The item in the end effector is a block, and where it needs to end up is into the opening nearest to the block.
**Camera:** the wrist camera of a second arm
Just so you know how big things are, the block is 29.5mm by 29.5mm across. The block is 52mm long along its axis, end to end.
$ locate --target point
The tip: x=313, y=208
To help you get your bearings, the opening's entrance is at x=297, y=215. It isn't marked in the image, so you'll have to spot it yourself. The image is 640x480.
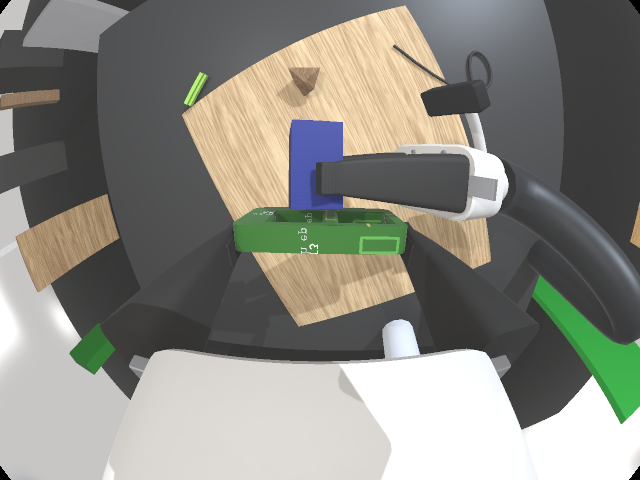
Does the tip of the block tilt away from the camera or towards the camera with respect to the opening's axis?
towards
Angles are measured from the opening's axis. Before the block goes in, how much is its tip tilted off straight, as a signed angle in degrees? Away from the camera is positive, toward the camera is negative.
-7°
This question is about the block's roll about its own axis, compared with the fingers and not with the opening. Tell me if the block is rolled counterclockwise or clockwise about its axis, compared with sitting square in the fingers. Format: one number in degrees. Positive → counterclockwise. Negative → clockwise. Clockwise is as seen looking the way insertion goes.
-16
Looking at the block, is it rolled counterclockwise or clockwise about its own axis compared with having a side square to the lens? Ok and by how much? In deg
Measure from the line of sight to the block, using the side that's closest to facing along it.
8° counterclockwise
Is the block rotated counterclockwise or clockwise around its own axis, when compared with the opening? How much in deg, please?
12° counterclockwise
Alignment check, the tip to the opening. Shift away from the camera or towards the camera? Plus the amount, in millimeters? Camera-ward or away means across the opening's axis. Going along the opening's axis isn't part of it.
Unclear from this view: probably between 3.0 mm towards and 10.0 mm away. A closer look or another angle would help.
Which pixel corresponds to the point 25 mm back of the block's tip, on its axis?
x=313, y=168
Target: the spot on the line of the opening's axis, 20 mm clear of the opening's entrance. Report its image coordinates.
x=297, y=184
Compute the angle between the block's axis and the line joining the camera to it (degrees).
87
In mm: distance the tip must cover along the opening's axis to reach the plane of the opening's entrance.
4.9 mm
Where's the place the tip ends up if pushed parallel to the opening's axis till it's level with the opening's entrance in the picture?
x=313, y=216
